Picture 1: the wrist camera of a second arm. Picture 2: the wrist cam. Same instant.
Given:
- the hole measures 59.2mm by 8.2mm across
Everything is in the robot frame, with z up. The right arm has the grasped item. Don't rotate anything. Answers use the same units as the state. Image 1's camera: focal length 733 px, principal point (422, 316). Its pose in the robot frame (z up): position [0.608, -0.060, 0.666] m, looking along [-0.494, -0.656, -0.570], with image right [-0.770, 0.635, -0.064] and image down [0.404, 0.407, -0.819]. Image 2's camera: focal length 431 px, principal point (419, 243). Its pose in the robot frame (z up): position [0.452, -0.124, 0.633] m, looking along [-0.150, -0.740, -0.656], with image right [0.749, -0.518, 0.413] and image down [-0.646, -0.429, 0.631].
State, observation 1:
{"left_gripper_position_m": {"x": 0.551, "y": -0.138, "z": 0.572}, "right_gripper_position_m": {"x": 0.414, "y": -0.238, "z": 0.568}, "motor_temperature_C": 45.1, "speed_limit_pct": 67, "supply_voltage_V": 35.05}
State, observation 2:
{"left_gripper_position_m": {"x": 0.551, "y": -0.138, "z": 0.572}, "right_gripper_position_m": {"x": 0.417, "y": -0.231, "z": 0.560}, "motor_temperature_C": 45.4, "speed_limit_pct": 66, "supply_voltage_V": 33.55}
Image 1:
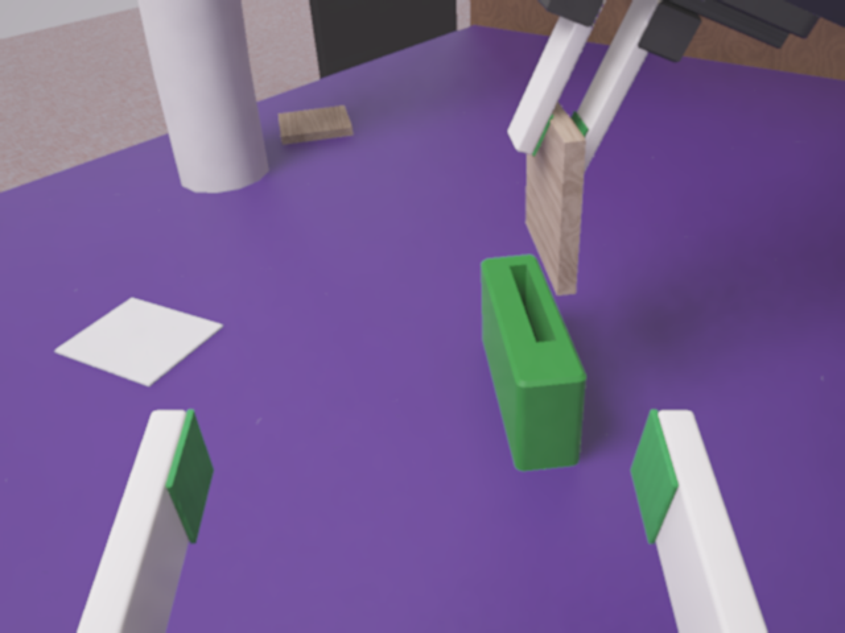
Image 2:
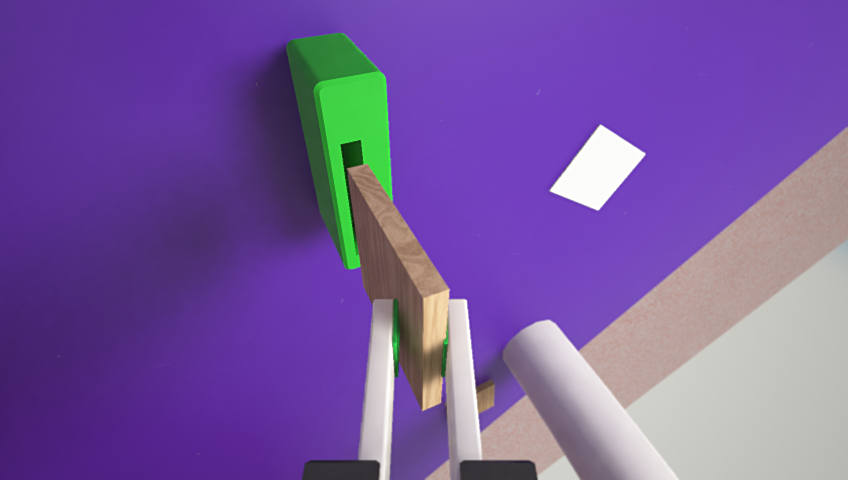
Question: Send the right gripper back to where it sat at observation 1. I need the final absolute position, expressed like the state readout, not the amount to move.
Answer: {"x": 0.414, "y": -0.238, "z": 0.568}
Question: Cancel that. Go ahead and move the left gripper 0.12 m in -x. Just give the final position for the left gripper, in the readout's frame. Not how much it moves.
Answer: {"x": 0.431, "y": -0.138, "z": 0.572}
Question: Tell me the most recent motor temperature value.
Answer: 45.4 C
